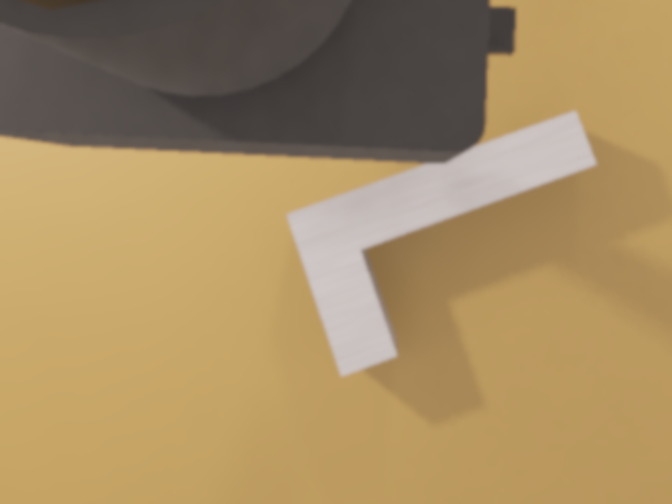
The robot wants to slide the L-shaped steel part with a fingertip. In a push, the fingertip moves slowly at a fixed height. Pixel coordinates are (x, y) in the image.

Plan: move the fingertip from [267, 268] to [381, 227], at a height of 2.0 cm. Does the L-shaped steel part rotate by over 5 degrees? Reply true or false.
false
